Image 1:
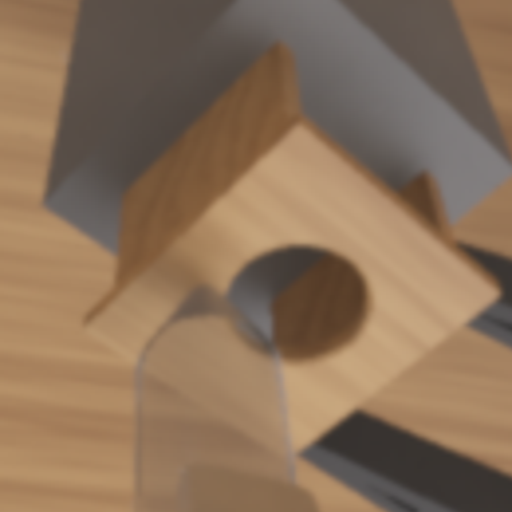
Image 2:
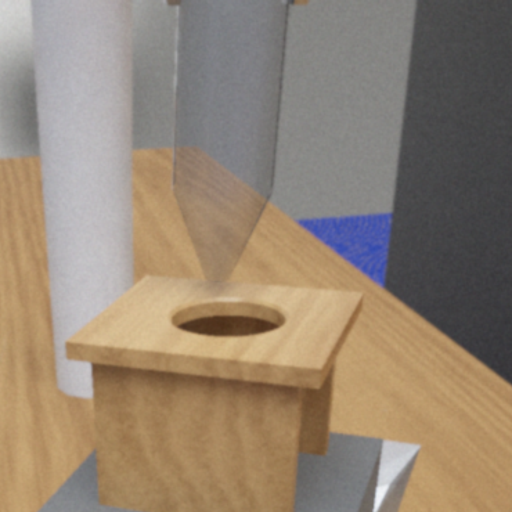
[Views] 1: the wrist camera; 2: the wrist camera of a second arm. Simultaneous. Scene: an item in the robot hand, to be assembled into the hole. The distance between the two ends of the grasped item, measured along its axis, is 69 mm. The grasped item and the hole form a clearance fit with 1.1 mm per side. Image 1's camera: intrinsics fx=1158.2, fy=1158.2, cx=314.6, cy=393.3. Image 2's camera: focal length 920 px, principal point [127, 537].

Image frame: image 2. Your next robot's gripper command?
Swing the item's tail end 2° to the left, pivoting on its tip. Move the item 2 mm to the right and 13 mm nearer to the camera. Then guide it straight in.
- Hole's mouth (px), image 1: [297, 307]
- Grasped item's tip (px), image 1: [205, 298]
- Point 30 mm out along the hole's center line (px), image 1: [313, 466]
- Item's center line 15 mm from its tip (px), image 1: [209, 371]
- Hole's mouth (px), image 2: [228, 316]
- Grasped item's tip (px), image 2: [217, 278]
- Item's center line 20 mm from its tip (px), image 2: [223, 161]
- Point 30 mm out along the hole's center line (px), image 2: [232, 126]
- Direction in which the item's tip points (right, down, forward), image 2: [0.00, 0.84, 0.55]
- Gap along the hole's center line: 3 mm
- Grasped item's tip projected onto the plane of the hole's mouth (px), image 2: [216, 293]
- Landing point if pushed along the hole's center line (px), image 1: [204, 285]
